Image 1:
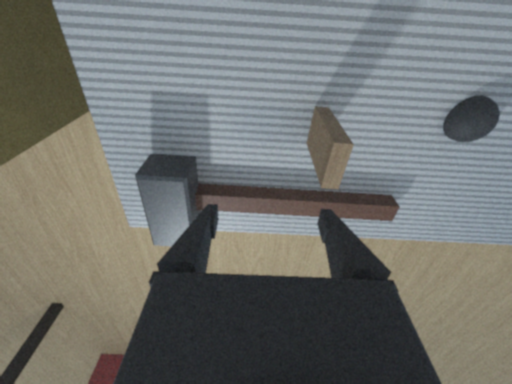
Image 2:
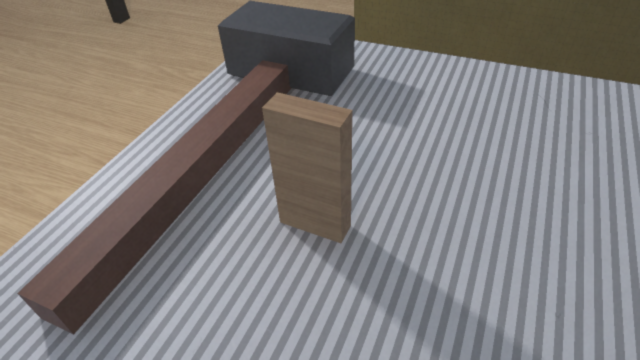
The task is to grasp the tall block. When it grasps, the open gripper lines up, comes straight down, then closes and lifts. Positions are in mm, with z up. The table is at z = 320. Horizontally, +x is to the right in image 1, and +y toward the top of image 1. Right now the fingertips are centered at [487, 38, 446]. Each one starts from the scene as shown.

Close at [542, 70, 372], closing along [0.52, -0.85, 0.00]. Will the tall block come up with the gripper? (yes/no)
no

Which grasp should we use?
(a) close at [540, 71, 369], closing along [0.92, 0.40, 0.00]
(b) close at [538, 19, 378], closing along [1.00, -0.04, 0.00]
(b)

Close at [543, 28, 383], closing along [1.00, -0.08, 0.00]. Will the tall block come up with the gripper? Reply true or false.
true

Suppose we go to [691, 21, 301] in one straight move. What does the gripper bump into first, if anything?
The tall block

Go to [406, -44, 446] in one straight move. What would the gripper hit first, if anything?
Nothing

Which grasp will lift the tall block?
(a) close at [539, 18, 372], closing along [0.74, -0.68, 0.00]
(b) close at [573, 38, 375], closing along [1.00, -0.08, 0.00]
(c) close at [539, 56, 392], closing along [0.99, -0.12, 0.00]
(c)

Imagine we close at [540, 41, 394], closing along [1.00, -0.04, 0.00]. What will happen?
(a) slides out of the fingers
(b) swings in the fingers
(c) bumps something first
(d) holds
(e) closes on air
d

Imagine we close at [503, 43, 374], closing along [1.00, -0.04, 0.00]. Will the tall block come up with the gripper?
No.
